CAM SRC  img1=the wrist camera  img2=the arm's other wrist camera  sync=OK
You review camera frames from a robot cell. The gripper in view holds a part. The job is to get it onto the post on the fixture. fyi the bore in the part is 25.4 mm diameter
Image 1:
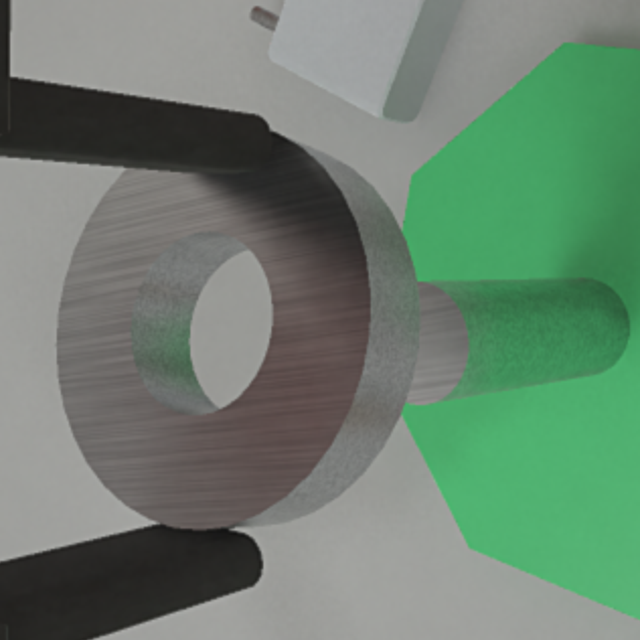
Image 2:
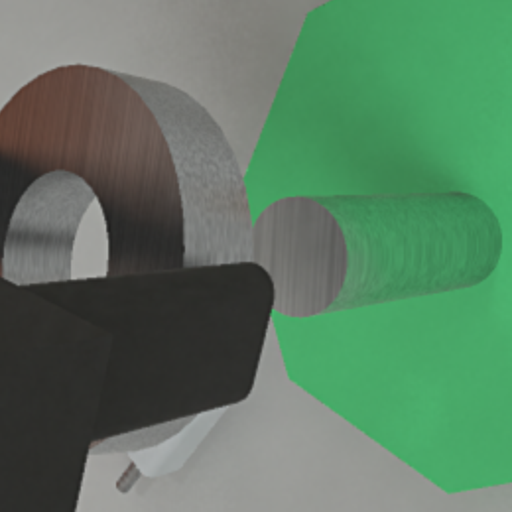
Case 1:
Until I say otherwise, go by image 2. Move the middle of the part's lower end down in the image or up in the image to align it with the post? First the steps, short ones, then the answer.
Leading end at (121, 263), post at (295, 257)
Gap along the axis ≈ 41.4 mm
Pushed straight on, it lands at (279, 249)
Its miss has a component of 9.1 px up in the image
Scale that way ≈ 5.56 px/mm
Offset = 9.1 / 5.56 = 1.6 mm
Final answer: down

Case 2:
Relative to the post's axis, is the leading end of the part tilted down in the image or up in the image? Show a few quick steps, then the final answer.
Leading end at (121, 263)
10 mm back along its center line: (67, 259)
If it were straight, that would be at (73, 268)
The difference has a component of 9.2 px up in the image
At about 6.94 px/mm, that's 9.2 / 6.94 = 1.3 mm
Its tail end leans asin(1.3 / 10) = 7° that way, so its leading end points down in the image
Final answer: down

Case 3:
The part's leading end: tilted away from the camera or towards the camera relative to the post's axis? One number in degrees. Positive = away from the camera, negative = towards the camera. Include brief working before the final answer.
Leading end at (121, 263)
10 mm back along its center line: (67, 259)
If it were straight, that would be at (73, 268)
The difference has a component of 5.9 px away from the camera
At about 4.86 px/mm, that's 5.9 / 4.86 = 1.2 mm
Its tail end leans asin(1.2 / 10) = 7° that way, so its leading end points towards the camera
Final answer: -7

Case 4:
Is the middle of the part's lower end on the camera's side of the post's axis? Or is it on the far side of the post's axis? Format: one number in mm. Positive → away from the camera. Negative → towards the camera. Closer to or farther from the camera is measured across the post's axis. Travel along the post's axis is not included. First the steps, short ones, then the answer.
Image 2: leading end at (121, 263), post at (295, 257)
Image 1: leading end at (255, 332), post at (416, 343)
Let g be the gap along the axis, d the offset away from image 2's camera, and s the offset downward in image 2
s ≈ -1.6 mm
In image 2 it looks 26.2 mm out along the axis: 0.57 g + 0.82 d + 0.01 s = 26.2
In image 1 it looks -3.8 mm across the axis (down is positive): -0.97 d + 0.25 s = -3.8
Solving: g = 41.0 mm, d = 3.5 mm
Final answer: 3.5

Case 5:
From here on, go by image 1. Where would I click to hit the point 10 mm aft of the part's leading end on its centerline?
(210, 324)

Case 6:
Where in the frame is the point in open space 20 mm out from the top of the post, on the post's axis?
(345, 350)

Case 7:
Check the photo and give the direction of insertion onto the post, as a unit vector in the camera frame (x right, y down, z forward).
[0.61, -0.04, 0.79]

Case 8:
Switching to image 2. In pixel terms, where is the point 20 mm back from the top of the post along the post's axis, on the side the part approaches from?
(227, 264)

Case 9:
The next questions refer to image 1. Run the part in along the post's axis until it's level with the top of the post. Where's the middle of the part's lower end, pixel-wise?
(417, 321)
